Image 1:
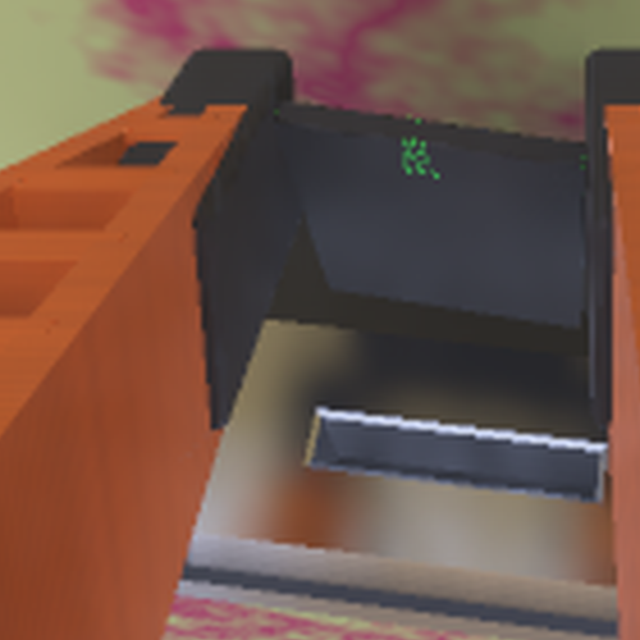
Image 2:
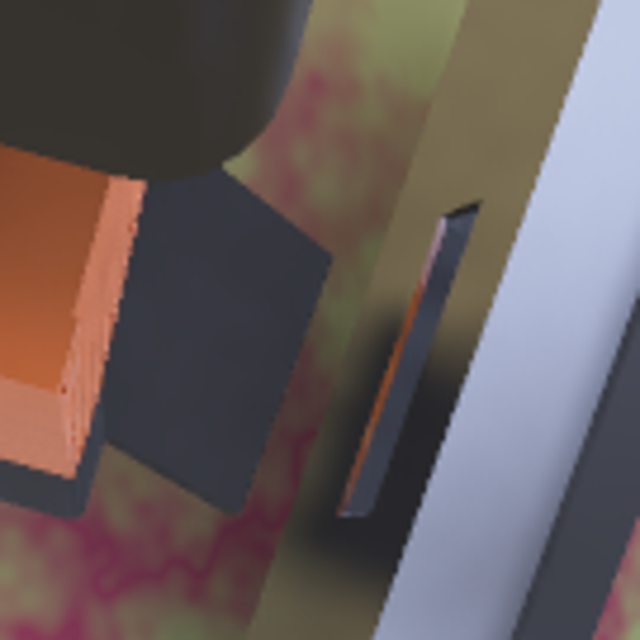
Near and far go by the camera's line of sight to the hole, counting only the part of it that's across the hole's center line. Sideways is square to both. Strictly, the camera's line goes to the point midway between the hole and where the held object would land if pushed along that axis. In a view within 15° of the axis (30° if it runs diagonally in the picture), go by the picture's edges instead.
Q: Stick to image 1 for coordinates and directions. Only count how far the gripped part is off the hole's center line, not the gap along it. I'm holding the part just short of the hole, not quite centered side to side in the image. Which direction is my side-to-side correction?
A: Leftward.
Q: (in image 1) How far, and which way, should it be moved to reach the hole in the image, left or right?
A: 2.4 mm left
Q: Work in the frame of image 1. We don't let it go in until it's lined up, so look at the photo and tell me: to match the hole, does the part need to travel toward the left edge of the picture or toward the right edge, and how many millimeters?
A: Toward the left edge, 2.4 mm
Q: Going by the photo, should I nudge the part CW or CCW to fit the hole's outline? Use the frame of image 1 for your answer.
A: Nudge it 2° CCW.
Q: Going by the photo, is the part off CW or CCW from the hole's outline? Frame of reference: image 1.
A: It's off 2° CW.
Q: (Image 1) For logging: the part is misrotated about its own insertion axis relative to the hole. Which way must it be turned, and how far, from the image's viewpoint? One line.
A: counterclockwise 2 degrees
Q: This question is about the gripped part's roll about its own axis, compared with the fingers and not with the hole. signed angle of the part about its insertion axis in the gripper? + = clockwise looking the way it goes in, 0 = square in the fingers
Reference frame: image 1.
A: +9°
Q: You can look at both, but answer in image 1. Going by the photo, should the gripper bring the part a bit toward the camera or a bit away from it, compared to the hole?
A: A bit toward the camera, 12.8 mm.
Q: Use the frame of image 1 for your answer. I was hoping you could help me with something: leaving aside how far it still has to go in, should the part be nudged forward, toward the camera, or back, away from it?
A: forward
